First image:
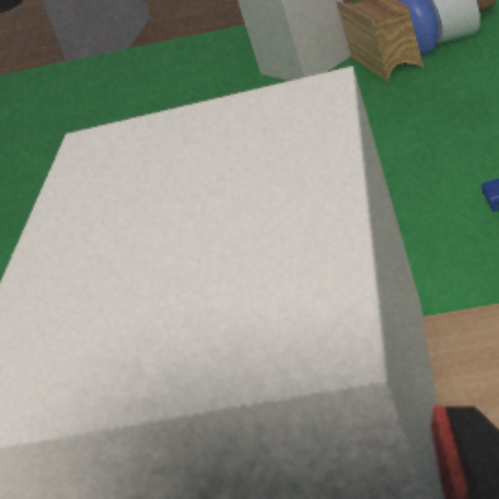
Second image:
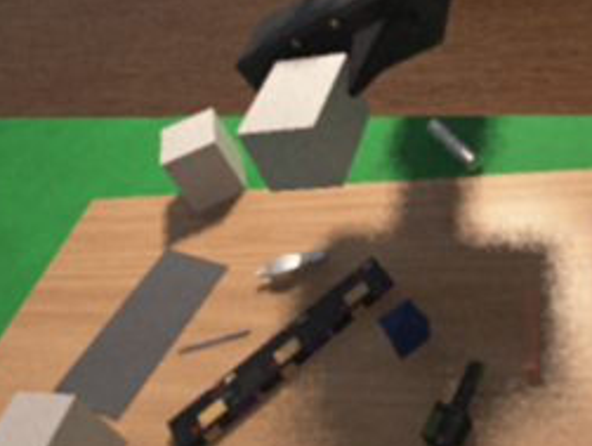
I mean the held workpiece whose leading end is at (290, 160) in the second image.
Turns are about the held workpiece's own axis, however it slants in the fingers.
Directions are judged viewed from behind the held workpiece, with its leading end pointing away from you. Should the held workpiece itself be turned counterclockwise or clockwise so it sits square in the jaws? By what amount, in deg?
clockwise, 17°
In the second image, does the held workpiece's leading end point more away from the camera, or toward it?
toward
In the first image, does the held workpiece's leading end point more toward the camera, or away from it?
away
